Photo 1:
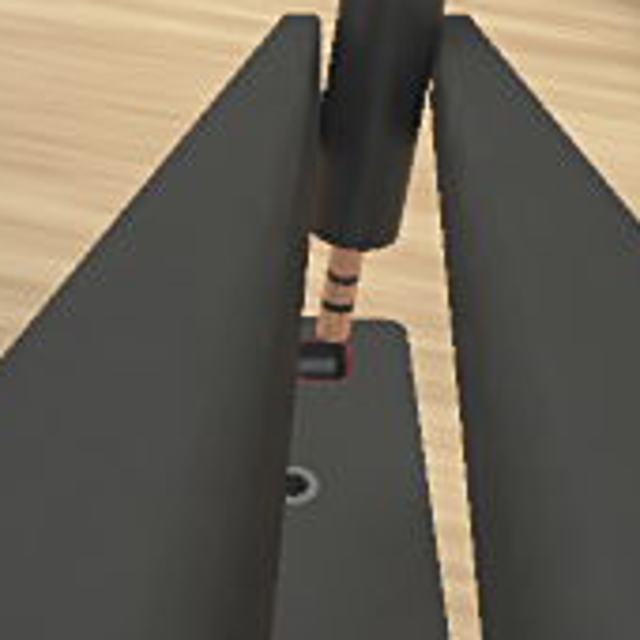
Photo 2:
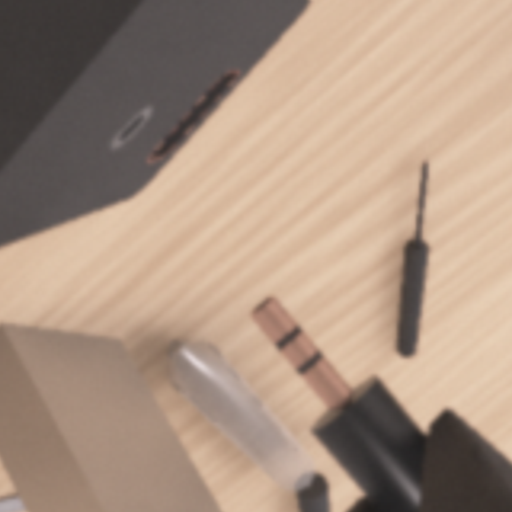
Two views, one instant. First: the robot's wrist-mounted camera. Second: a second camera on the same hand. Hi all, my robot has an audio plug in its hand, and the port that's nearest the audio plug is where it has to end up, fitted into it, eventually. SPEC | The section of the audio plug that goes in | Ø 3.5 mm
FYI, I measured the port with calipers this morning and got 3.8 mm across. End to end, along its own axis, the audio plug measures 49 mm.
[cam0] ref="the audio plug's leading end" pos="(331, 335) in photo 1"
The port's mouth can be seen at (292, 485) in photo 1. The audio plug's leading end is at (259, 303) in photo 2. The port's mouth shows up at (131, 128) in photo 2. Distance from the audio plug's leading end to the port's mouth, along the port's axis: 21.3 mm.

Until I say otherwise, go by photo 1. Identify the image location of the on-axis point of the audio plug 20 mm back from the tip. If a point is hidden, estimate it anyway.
(361, 173)

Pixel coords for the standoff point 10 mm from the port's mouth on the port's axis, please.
(297, 414)

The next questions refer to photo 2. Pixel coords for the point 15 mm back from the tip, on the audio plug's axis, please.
(349, 409)

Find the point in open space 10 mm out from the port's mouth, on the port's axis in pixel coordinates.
(203, 202)

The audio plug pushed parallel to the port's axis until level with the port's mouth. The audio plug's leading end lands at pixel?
(108, 150)

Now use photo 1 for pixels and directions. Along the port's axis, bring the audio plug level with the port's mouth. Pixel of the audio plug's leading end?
(319, 492)

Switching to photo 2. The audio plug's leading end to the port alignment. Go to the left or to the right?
right

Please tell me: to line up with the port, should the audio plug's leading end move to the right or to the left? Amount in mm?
right, 3 mm

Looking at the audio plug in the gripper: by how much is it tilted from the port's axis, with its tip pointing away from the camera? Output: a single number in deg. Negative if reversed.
0

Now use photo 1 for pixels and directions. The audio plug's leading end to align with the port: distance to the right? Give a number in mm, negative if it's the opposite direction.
-3

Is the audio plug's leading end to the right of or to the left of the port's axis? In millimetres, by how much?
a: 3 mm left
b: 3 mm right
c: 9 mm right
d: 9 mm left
b
